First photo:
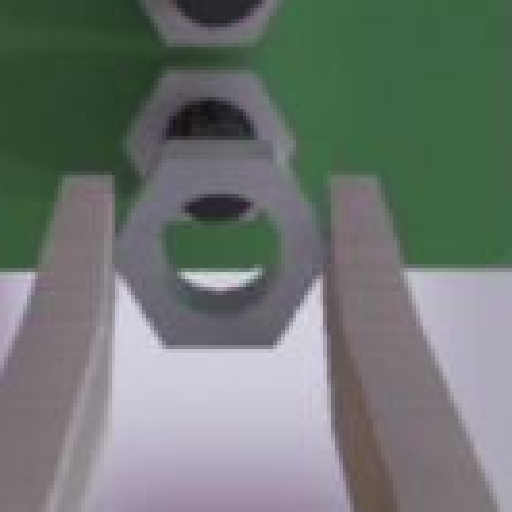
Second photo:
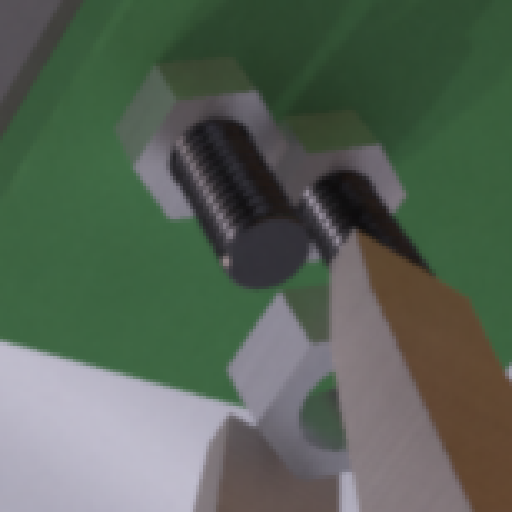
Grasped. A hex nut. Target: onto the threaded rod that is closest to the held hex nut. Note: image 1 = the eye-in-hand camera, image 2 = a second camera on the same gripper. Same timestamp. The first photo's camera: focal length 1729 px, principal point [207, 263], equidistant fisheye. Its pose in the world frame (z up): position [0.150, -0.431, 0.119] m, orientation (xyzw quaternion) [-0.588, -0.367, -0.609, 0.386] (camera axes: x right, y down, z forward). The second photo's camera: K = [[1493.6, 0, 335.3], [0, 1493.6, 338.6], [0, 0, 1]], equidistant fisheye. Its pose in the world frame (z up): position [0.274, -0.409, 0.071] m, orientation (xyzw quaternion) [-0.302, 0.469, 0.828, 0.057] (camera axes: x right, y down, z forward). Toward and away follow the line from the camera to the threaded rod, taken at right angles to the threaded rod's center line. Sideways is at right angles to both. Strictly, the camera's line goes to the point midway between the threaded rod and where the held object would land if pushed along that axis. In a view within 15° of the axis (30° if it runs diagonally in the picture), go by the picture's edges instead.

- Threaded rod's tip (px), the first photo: [218, 174]
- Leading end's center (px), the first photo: [219, 230]
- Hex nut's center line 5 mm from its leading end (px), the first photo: [219, 244]
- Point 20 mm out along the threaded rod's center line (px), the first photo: [229, 212]
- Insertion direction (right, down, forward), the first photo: [-0.04, -0.21, 0.98]
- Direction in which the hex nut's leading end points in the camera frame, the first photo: [0.00, -0.26, 0.97]
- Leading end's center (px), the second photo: [319, 351]
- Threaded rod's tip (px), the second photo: [269, 254]
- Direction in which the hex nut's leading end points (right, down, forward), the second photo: [-0.36, -0.58, 0.73]
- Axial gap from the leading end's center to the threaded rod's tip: 17.4 mm
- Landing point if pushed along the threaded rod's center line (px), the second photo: [257, 244]
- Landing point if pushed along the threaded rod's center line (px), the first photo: [210, 195]

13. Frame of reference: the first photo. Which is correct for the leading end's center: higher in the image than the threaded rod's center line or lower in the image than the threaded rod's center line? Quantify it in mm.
Lower, 2.0 mm

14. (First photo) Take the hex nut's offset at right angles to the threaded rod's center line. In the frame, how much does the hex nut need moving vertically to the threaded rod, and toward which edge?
2.0 mm, toward the top edge

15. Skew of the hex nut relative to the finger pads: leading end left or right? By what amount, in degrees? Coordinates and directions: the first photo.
0 degrees

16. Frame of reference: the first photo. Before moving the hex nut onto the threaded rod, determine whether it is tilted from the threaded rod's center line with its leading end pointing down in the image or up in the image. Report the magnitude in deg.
Up, 3 degrees

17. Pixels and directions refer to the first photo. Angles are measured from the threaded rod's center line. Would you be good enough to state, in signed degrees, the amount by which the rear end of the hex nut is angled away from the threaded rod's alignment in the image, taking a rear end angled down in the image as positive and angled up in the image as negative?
+3°

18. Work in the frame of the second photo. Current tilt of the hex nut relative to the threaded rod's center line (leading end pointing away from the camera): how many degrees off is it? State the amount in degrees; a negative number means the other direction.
3
